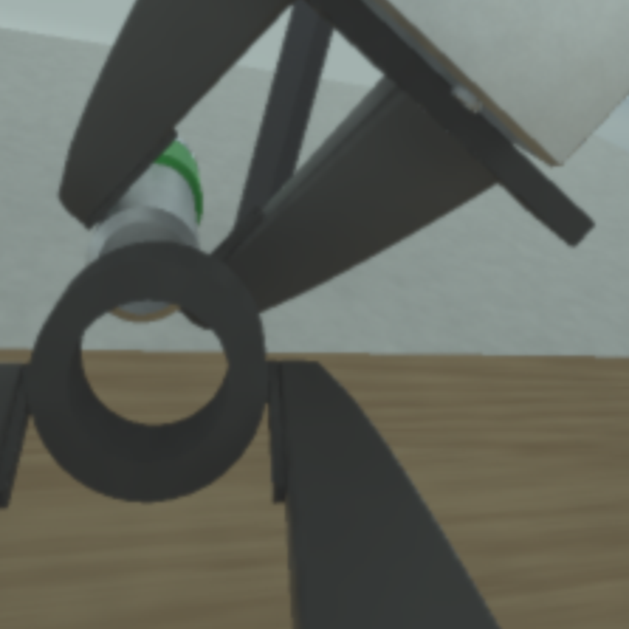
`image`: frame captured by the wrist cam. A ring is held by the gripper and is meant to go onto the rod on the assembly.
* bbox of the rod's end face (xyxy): [96, 221, 189, 313]
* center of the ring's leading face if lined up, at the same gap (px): [143, 269]

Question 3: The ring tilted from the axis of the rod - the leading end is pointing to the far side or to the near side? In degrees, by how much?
near side, 1°

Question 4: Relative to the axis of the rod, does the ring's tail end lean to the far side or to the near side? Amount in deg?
far side, 1°

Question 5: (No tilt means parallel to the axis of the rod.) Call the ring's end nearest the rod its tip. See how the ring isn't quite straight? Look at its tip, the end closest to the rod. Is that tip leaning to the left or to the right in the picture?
Right

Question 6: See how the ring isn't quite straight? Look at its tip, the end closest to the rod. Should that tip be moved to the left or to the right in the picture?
Left
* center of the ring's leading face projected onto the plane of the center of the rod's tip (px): [156, 347]
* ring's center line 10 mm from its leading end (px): [150, 373]
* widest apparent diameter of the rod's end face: 94 px
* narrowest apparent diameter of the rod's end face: 91 px
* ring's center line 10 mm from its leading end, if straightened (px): [154, 371]

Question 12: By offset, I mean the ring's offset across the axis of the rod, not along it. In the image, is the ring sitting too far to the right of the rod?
Yes
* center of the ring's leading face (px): [156, 350]
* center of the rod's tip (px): [143, 267]

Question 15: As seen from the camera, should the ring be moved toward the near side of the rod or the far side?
near

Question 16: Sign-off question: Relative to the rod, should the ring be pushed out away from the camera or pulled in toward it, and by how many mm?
In toward the camera, 12.7 mm
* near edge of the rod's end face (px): [147, 221]

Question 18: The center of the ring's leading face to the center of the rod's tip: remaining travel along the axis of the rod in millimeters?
Hard to tell when looking along the axis: probably 0 to 9 mm. A side view would help.
